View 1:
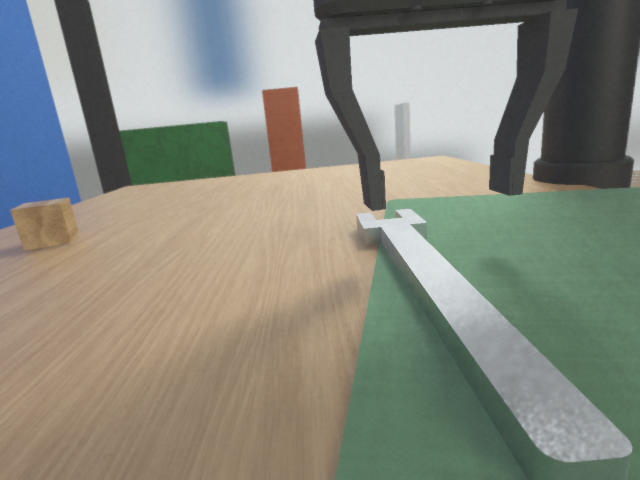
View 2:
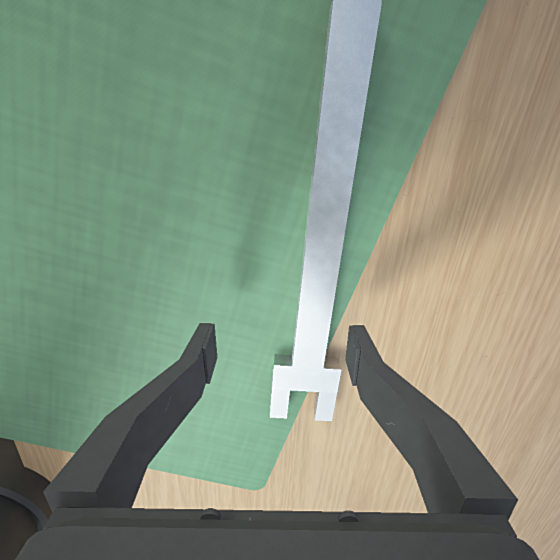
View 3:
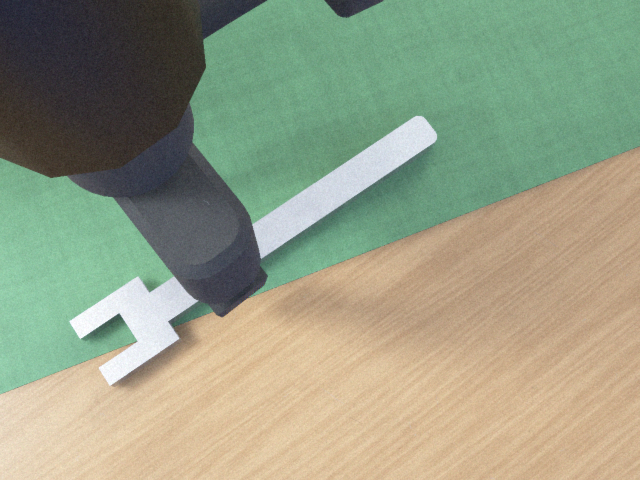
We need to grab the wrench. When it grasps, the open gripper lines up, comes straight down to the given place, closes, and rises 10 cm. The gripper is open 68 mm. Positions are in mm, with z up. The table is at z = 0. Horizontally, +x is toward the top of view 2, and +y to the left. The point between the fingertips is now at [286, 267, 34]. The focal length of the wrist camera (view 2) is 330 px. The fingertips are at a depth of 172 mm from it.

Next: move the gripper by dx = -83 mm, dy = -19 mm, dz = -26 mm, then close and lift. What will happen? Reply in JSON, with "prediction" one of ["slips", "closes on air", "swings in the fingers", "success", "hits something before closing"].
{"prediction": "swings in the fingers"}
